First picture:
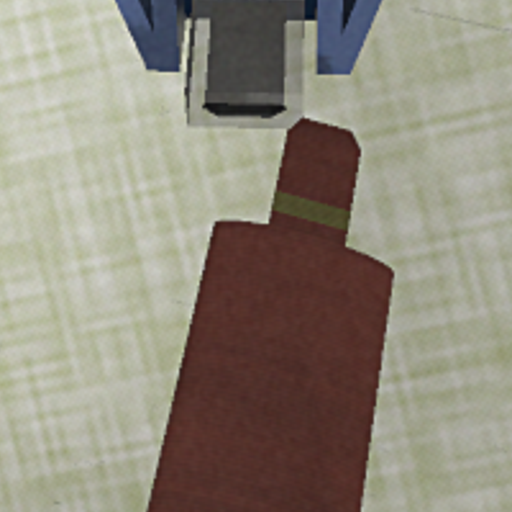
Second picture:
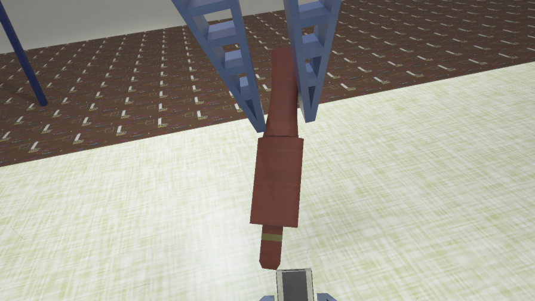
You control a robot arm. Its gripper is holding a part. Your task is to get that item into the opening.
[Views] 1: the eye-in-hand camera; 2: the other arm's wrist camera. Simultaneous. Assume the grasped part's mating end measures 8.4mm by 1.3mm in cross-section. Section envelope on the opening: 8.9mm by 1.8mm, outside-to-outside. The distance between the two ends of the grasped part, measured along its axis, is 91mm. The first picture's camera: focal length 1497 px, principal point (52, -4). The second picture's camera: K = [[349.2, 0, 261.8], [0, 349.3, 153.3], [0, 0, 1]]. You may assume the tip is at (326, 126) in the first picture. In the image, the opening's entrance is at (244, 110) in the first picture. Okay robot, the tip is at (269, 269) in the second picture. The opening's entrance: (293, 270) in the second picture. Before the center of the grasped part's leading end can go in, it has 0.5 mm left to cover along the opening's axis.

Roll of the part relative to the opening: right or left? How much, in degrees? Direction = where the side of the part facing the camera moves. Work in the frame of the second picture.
left, 13°
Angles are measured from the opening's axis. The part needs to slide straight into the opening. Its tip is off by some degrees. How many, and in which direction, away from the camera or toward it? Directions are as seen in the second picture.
4 degrees, toward the camera.
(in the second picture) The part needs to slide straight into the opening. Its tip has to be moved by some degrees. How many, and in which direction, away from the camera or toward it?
4 degrees, away from the camera.
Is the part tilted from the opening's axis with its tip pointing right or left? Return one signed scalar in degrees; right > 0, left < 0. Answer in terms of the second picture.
-9
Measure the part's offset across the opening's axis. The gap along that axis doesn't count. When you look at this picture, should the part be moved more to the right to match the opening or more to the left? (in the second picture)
right
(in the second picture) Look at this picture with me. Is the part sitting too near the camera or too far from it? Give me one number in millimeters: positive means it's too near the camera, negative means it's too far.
-2.1 mm
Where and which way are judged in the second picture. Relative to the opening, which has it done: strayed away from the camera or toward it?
away
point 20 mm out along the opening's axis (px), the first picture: (237, 256)
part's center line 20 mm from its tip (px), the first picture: (297, 278)
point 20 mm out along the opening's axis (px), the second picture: (289, 215)
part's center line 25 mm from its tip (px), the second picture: (275, 203)
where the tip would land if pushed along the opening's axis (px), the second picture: (269, 270)
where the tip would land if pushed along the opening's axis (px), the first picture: (326, 122)
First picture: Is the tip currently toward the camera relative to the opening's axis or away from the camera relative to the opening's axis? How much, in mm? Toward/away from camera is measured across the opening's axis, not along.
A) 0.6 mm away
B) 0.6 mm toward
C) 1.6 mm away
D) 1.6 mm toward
C
